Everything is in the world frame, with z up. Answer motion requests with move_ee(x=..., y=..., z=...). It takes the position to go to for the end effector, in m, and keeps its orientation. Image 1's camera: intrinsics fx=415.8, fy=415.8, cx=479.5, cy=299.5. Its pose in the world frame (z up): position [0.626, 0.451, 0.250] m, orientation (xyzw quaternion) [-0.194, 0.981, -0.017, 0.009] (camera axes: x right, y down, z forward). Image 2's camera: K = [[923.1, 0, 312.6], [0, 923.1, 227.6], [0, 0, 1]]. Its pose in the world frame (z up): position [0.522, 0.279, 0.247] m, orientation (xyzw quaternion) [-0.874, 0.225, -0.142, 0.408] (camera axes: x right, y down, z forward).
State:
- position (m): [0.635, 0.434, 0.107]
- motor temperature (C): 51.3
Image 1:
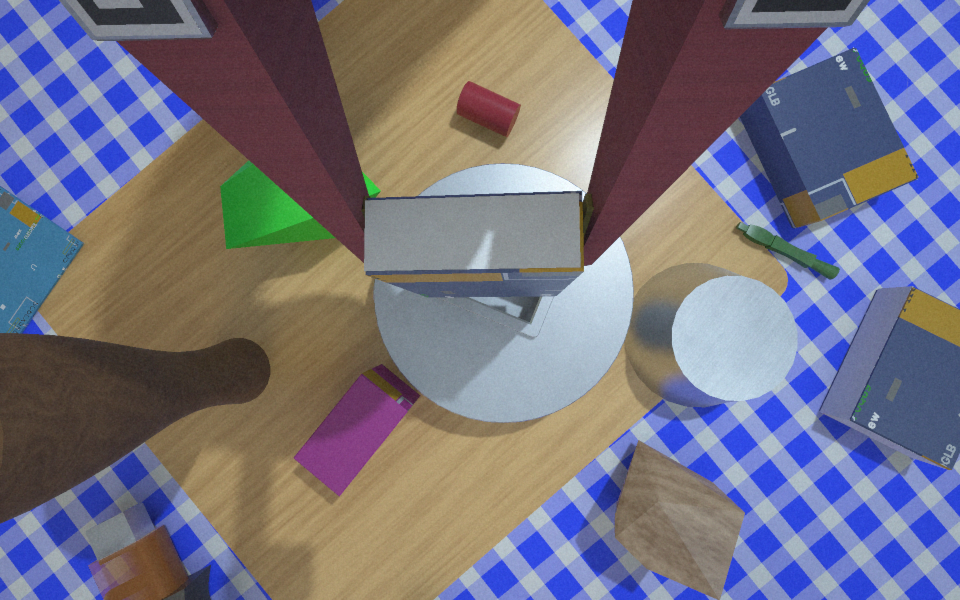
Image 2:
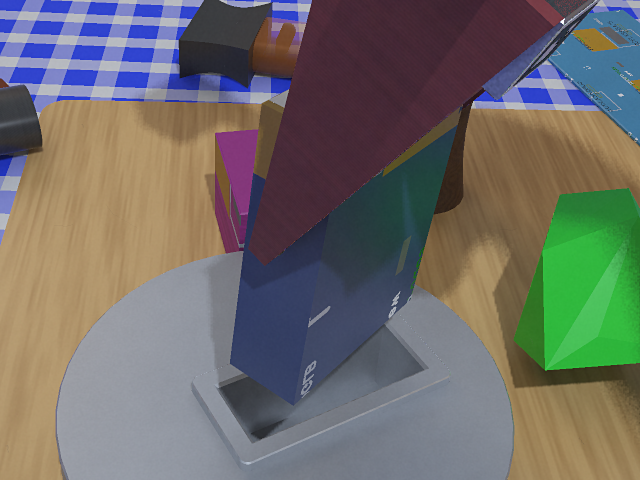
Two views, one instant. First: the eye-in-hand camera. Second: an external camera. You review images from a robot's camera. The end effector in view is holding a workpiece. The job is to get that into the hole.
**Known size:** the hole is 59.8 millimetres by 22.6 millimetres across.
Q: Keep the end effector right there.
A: move_ee(x=0.635, y=0.434, z=0.107)

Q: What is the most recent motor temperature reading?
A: 51.3 C

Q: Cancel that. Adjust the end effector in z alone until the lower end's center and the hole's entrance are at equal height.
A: move_ee(x=0.635, y=0.434, z=0.085)
